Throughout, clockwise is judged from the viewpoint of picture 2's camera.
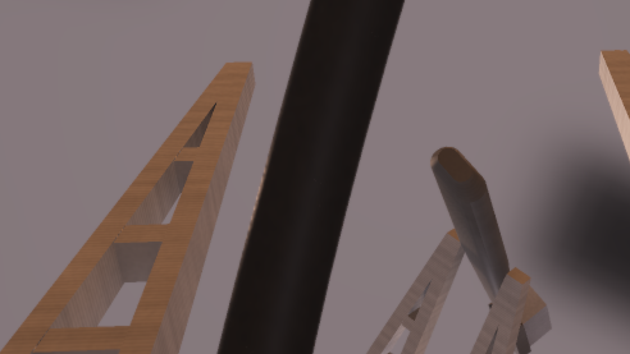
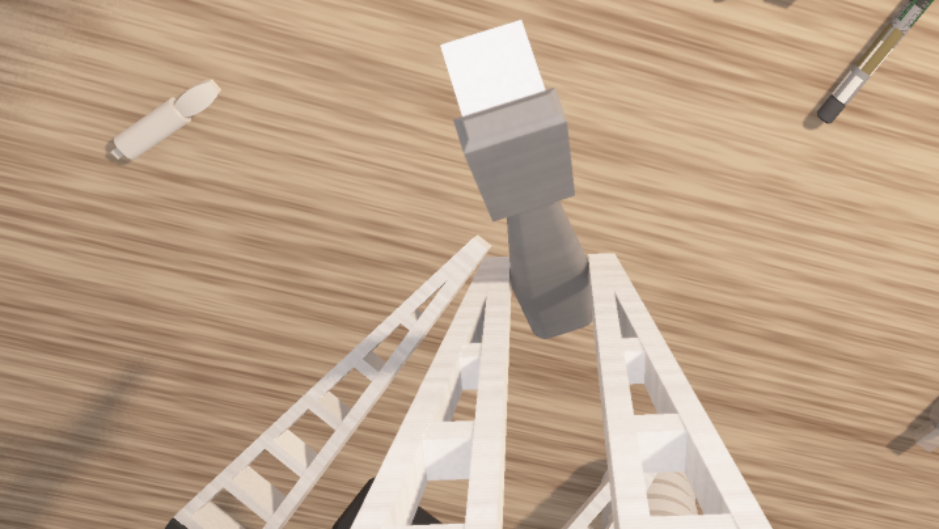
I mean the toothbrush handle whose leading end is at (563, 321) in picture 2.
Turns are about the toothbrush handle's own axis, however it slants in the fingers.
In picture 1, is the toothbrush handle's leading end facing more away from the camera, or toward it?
toward
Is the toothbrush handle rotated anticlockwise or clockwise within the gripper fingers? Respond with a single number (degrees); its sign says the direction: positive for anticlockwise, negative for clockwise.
16
